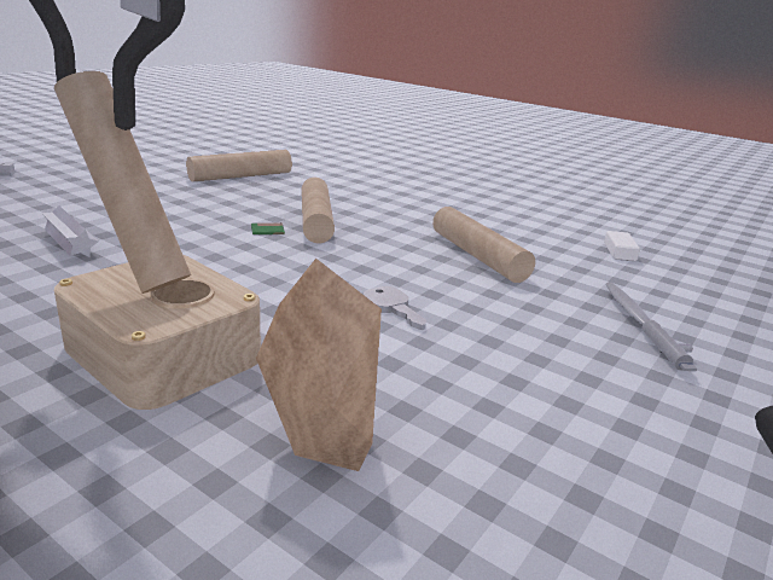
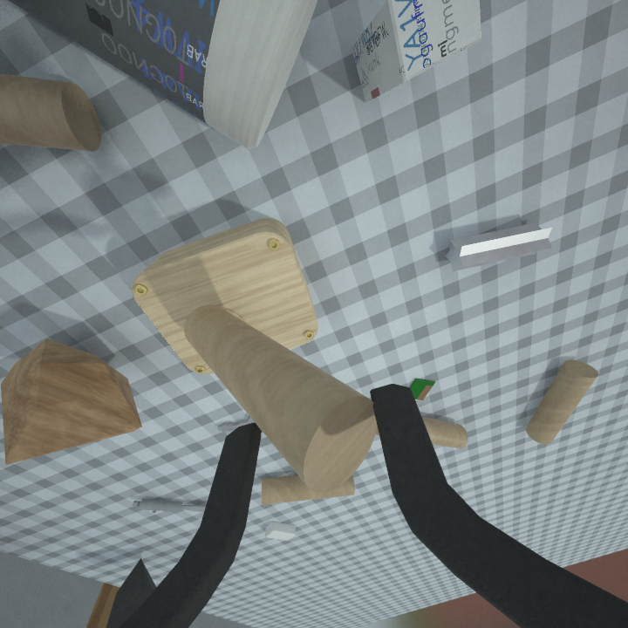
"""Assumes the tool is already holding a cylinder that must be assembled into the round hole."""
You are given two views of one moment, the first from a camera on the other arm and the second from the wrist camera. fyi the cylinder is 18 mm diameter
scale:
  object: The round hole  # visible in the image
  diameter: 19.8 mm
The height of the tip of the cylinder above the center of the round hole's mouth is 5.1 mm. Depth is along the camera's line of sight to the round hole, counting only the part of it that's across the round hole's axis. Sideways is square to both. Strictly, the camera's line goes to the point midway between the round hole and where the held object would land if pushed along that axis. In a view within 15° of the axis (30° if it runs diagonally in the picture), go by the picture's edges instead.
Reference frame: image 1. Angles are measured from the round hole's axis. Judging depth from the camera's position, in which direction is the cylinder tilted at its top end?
Away from the camera's position

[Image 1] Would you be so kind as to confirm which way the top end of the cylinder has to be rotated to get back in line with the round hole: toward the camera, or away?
Toward

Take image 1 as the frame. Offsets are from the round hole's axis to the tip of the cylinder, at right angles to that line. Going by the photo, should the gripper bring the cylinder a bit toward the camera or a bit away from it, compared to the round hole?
A bit away from the camera, 4 mm.

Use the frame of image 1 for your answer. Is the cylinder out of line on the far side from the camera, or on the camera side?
On the camera side, 4 mm.

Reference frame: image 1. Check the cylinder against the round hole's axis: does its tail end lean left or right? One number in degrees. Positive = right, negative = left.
-17
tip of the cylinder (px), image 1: (166, 284)
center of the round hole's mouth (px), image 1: (182, 291)
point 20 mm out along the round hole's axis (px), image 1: (178, 240)
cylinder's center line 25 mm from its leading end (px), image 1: (139, 218)
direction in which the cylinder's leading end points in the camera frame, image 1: [0.37, 0.93, 0.07]
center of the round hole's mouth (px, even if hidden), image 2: (220, 331)
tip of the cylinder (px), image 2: (208, 327)
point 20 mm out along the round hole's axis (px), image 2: (210, 363)
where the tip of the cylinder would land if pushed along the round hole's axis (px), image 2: (211, 320)
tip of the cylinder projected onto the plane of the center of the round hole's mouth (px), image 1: (168, 296)

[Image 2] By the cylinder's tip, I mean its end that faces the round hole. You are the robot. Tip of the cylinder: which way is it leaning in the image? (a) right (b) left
b

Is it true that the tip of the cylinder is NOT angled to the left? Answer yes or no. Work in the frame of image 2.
no

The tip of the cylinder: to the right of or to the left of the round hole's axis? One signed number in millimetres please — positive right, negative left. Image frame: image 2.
-5

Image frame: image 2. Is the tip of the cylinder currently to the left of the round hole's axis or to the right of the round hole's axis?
left

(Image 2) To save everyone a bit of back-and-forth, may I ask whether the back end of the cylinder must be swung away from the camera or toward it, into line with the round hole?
Away

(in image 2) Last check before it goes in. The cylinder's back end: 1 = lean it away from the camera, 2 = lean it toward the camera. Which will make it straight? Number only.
1
